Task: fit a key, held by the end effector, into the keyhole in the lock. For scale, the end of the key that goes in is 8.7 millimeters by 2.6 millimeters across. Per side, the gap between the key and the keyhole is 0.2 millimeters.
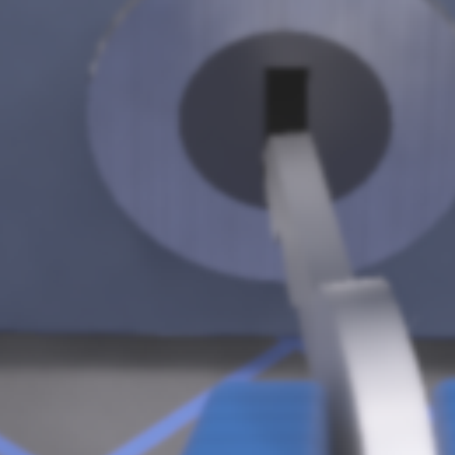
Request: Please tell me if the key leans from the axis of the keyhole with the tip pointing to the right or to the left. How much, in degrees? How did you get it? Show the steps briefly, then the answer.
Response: Tip at [284, 165]
30 mm back along its center line: [363, 437]
If it were straight, that would be at [285, 447]
The difference has a component of 77.9 px to the right
At about 16.89 px/mm, that's 77.9 / 16.89 = 4.6 mm
Its back end leans asin(4.6 / 30) = 9° that way, so its tip points to the left
So: left, 9°
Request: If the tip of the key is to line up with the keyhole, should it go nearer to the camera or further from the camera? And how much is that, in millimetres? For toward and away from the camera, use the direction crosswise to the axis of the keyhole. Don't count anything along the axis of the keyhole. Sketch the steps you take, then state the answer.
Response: Tip at [284, 165], keyhole at [285, 123]
Gap along the axis ≈ 1.8 mm
Pushed straight in, it lands at [284, 151]
Its miss has a component of 28.6 px further from the camera
Scale that way ≈ 12.2 px/mm
Offset = 28.6 / 12.2 = 2.3 mm
So: nearer, 2.3 mm
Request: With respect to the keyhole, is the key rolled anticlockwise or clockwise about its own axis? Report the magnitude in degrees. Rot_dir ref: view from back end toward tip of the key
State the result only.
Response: anticlockwise, 3°
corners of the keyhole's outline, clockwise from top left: [264, 65], [309, 66], [306, 178], [263, 177]
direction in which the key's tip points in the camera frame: [-0.23, -0.60, 0.77]
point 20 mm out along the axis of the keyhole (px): [286, 296]
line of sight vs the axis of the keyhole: 33°
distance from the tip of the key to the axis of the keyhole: 2.3 mm
